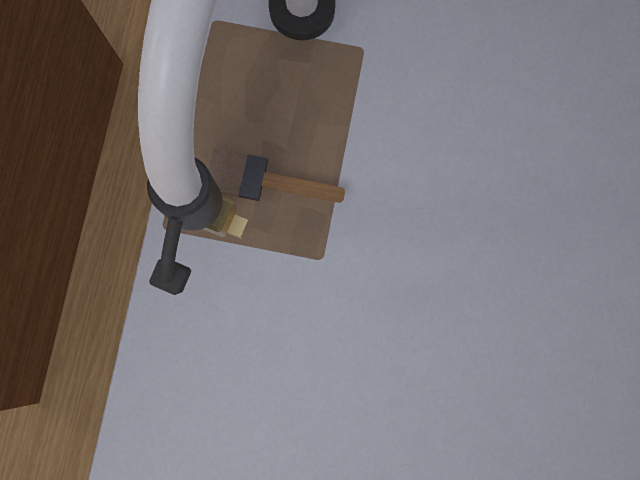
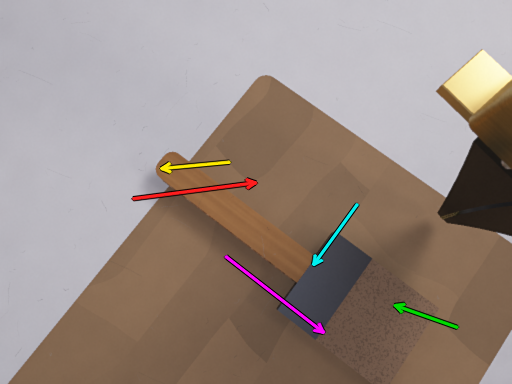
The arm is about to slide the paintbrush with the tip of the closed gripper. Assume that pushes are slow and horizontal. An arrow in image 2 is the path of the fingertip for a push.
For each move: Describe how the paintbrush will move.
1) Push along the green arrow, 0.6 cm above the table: It slides along with almost no turn.
